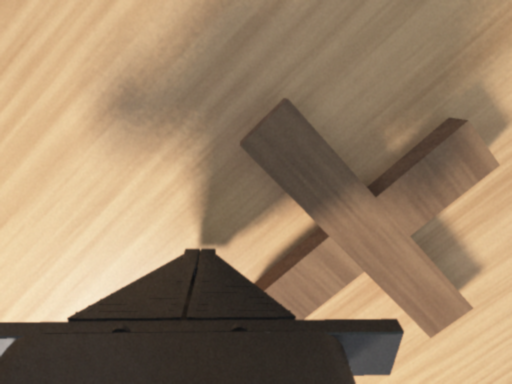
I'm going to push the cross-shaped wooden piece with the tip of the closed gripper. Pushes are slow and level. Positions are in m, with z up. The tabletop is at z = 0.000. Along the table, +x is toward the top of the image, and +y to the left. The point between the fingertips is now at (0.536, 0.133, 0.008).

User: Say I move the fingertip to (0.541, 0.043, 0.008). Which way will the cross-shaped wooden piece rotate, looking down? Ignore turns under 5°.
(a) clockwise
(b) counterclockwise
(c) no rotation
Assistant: b

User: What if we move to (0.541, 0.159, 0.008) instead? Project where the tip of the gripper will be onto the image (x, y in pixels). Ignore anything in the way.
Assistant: (140, 250)
